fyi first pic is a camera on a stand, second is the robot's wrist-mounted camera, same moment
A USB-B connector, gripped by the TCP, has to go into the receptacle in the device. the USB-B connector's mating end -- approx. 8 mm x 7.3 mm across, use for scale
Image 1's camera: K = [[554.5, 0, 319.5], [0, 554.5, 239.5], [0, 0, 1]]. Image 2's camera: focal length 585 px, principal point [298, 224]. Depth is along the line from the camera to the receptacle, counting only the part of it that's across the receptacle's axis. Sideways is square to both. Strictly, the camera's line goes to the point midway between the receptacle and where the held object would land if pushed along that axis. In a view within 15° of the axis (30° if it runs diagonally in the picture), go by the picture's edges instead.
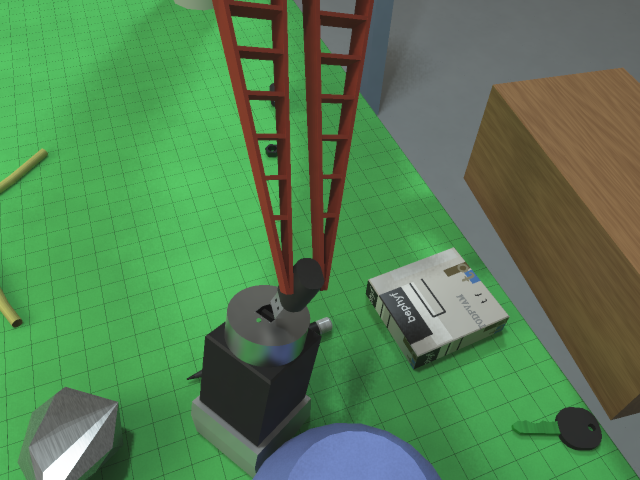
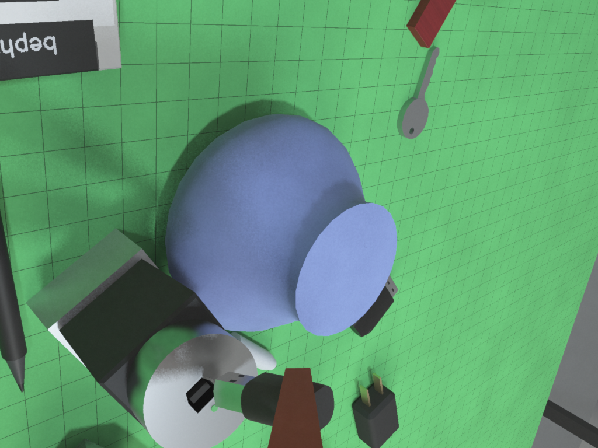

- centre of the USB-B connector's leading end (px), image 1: [280, 309]
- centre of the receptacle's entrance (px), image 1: [269, 312]
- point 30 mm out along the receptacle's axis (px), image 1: [279, 258]
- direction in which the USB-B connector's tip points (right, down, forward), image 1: [-0.40, 0.51, 0.76]
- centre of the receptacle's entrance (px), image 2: [201, 393]
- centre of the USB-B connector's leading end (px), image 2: [223, 387]
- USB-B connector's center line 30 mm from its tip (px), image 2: [313, 408]
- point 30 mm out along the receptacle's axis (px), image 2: [255, 444]
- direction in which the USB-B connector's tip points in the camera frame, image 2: [-0.82, -0.01, 0.58]
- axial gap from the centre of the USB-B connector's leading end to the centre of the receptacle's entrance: 5 mm
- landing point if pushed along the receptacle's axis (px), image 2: [214, 380]
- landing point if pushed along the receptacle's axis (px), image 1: [278, 318]
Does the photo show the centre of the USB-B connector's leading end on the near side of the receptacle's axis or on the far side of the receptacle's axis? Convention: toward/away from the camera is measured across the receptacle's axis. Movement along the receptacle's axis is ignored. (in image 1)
near side
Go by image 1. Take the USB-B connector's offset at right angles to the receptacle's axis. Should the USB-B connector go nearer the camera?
No
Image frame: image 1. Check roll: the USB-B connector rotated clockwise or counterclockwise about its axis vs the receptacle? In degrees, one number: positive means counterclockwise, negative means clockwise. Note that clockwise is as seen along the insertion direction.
-33
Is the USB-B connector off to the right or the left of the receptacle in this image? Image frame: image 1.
The right
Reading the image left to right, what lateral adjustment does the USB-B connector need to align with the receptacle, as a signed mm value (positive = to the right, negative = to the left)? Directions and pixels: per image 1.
-4 mm
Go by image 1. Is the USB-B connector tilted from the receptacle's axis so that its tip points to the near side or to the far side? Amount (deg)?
far side, 16°
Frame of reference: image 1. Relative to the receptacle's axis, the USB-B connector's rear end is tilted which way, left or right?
right
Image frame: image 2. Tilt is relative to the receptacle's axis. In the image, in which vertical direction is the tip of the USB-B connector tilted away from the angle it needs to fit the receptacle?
Down
